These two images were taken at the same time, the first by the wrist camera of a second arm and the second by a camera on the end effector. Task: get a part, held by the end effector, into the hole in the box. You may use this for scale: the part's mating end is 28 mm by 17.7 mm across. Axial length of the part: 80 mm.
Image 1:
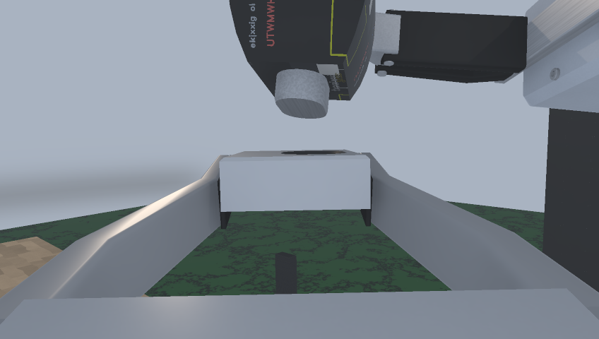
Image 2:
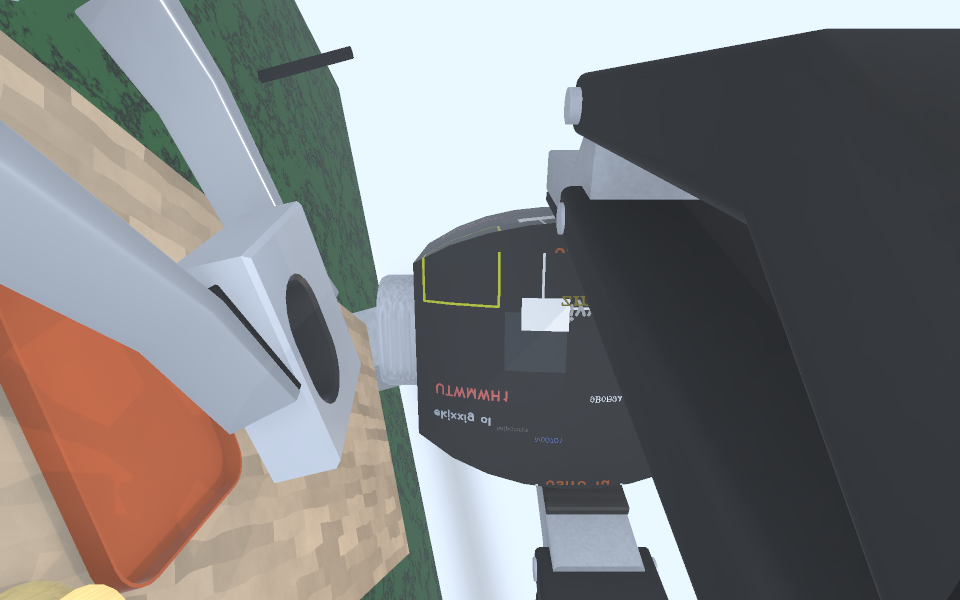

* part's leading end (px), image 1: (301, 109)
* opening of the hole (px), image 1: (313, 152)
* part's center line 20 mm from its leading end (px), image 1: (306, 56)
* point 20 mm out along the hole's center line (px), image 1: (312, 95)
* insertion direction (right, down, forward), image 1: [0.02, 1.00, 0.08]
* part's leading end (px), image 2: (384, 329)
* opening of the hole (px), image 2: (315, 339)
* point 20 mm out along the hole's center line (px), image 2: (397, 320)
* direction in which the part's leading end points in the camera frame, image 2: [-1.00, 0.00, 0.00]
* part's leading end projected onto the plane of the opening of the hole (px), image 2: (323, 344)
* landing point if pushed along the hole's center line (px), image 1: (302, 152)
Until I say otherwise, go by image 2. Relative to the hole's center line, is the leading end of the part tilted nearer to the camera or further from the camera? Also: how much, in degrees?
further, 0.6°
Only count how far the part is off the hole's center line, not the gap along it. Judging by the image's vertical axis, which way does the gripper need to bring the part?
Up
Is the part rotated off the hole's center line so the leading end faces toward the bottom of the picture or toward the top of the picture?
up
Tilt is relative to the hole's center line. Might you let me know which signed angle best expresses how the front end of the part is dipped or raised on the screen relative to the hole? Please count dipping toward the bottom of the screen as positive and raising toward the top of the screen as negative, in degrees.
-13.2°
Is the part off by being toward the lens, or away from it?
Away from the lens, 5 mm.
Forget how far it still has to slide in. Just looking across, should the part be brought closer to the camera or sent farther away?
closer
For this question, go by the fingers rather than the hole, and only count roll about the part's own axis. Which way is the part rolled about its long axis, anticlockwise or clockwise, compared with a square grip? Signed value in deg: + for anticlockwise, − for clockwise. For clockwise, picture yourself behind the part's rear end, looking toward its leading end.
-11.2
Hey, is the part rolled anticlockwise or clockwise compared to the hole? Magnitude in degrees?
clockwise, 11.2°
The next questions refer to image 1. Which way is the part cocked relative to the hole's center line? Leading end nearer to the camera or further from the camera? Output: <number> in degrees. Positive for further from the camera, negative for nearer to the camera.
-11.8
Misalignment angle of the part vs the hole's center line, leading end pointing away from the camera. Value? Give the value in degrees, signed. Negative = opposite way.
-11.8
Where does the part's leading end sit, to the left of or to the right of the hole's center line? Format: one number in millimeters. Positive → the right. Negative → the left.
-4
